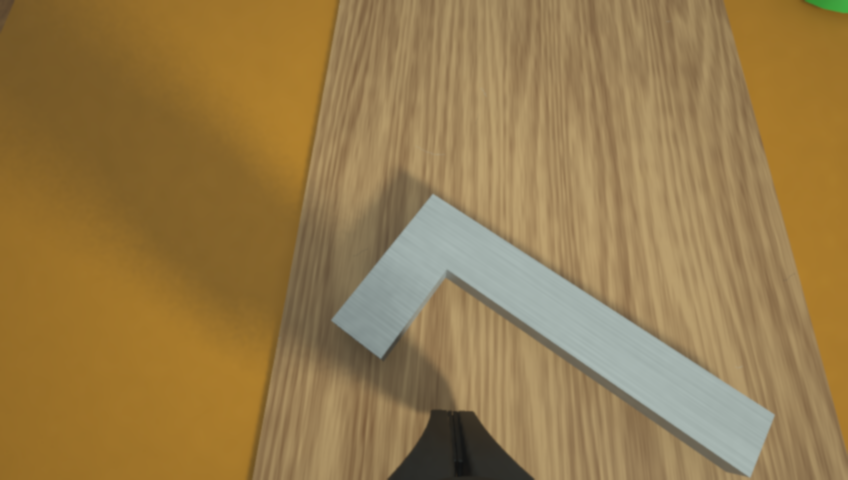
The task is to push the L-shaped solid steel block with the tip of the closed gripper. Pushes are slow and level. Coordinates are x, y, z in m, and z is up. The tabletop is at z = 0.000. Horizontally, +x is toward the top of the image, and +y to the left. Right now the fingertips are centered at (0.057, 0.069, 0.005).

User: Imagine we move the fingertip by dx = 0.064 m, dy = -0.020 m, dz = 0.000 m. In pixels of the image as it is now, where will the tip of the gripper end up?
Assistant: (496, 253)

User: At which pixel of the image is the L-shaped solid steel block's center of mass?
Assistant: (527, 316)

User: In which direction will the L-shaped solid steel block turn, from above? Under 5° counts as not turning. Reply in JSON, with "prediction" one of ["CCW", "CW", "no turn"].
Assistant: {"prediction": "CW"}

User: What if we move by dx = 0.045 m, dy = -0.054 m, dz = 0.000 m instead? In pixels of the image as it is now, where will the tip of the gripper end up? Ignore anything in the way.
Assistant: (583, 298)
